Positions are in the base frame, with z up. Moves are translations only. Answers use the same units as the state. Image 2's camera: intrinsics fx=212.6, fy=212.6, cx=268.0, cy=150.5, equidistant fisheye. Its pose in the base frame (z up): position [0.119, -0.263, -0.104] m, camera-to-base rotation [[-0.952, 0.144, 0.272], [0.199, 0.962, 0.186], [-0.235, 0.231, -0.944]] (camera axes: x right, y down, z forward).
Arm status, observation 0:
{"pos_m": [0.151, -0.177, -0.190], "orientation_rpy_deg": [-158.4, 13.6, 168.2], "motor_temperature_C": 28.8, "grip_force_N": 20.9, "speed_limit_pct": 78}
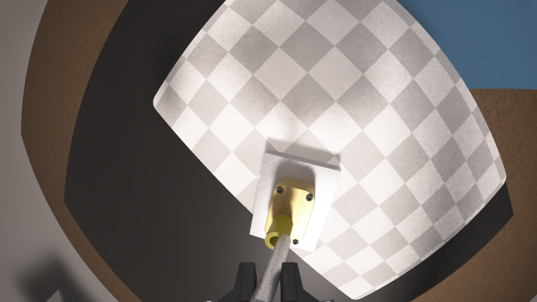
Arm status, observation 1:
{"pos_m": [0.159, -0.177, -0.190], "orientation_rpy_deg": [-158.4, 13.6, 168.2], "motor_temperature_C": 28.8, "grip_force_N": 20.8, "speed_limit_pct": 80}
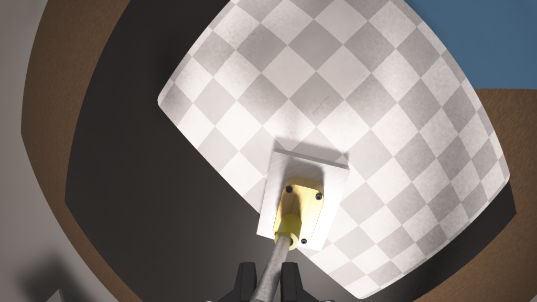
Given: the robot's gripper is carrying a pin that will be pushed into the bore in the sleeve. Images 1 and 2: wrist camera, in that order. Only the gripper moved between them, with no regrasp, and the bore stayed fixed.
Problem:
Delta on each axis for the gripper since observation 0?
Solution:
[0.008, 0.000, 0.000]
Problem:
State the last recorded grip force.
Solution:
20.8 N
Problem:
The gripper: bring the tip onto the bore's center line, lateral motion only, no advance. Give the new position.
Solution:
[0.158, -0.175, -0.190]
